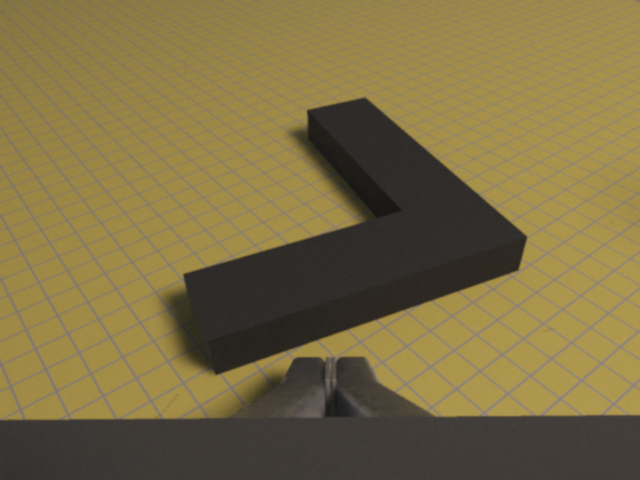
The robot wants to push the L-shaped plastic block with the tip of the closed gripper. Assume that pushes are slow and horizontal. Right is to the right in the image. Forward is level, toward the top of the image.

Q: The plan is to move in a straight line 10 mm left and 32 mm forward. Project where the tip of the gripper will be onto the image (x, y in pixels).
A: (297, 292)

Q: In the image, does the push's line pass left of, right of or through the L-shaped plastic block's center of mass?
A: Left of it

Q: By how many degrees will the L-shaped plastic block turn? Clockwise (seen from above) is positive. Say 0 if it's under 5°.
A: 11
